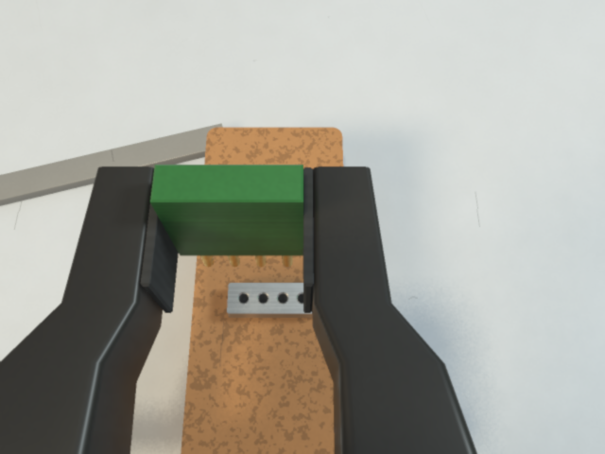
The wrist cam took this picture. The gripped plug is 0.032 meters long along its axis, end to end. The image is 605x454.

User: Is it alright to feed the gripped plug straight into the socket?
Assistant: Not yet. Shift the gripped plug 3.7 mm to the right and 3.2 mm away from the viewer. Then slide it straight in.
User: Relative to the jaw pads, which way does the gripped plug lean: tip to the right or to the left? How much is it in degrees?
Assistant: 0.0°
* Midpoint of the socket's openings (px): (272, 298)
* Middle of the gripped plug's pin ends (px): (248, 262)
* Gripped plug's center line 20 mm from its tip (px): (237, 219)
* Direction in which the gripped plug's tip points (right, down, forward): [0.00, 0.40, 0.91]
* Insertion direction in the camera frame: [0.00, 0.40, 0.91]
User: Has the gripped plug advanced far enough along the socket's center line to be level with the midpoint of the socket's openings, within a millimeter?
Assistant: No
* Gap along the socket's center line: 37.5 mm
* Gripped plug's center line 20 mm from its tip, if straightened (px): (237, 219)
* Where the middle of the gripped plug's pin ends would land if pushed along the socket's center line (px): (261, 313)
